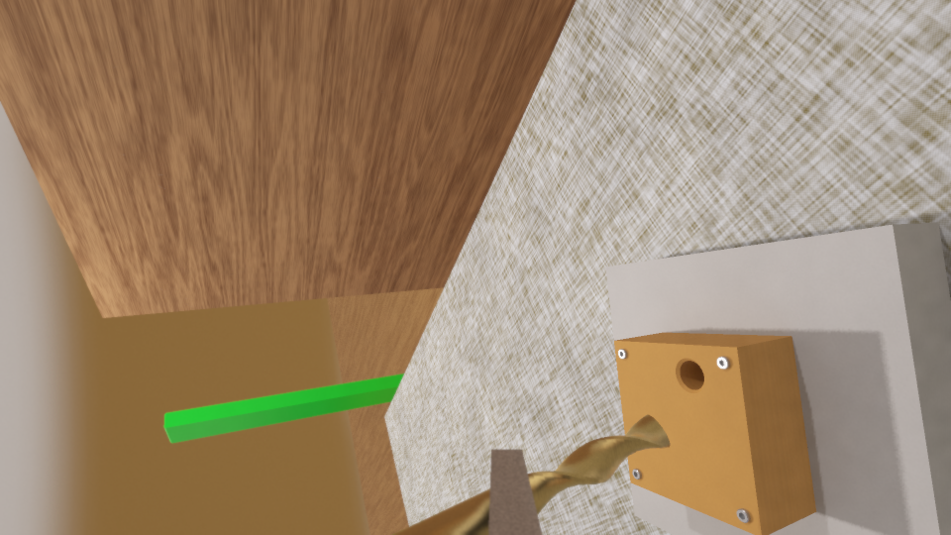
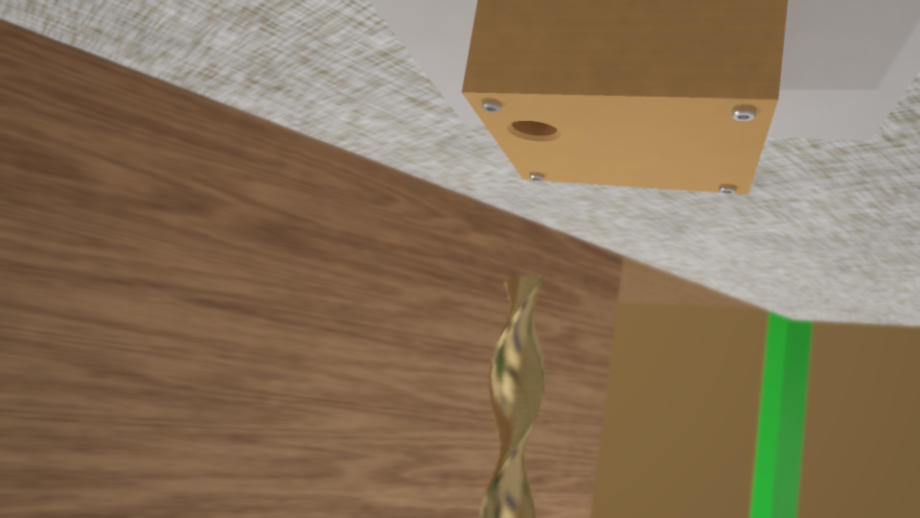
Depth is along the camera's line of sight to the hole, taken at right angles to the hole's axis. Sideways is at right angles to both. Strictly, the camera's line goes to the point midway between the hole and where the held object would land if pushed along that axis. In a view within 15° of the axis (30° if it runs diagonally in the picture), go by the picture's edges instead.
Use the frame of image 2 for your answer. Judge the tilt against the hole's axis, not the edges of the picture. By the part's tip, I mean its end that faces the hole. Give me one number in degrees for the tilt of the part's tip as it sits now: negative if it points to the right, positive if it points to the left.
+5°
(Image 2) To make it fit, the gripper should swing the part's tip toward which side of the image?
Right
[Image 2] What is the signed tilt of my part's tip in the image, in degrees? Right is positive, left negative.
-5°
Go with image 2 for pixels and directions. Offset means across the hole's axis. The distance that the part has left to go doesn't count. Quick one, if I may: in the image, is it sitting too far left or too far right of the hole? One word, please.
right
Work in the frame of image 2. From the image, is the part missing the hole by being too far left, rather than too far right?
No
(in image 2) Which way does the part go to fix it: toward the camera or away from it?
Away from the camera, 21.9 mm.
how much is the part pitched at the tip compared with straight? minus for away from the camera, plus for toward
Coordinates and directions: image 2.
-6°
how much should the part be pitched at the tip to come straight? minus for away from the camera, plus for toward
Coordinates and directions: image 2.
+6°
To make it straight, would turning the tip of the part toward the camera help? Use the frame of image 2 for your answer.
Yes
